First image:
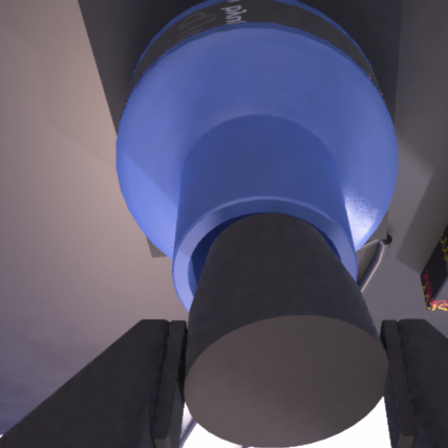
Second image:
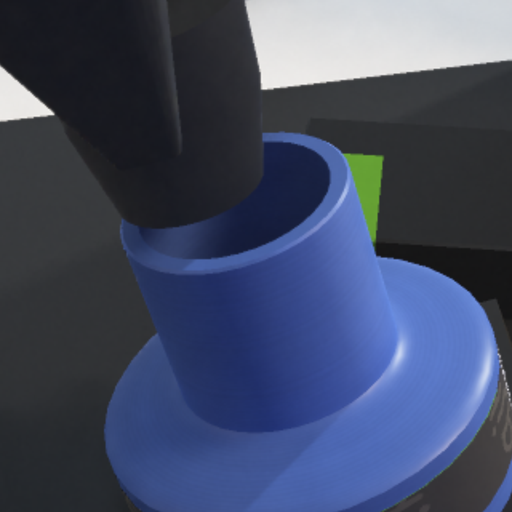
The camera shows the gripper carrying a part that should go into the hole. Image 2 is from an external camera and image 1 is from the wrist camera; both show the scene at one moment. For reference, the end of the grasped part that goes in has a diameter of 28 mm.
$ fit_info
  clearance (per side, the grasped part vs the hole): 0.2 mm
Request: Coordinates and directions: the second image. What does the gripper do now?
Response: Tilt the part's back end 3.5 degrees toward the camera, pivoting on its leading end. Move the part 0.53 cm right and 0.16 cm toward the camera. Then slide it straight in.
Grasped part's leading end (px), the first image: (268, 265)
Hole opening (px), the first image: (266, 278)
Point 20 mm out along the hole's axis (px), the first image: (270, 357)
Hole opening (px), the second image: (233, 198)
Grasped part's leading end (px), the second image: (190, 187)
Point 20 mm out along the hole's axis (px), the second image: (192, 78)
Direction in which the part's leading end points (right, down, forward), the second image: [0.24, 0.84, 0.48]
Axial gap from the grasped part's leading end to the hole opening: 0.31 cm
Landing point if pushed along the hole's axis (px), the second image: (196, 205)
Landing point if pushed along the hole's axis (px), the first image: (267, 254)
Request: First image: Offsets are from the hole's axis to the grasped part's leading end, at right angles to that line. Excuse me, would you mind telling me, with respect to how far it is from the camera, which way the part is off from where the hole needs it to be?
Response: Too near the camera
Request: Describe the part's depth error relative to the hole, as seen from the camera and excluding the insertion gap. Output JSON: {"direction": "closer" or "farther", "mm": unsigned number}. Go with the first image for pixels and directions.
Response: {"direction": "closer", "mm": 5.5}
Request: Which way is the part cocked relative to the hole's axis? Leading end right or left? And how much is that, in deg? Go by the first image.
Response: Left, 3.7 degrees
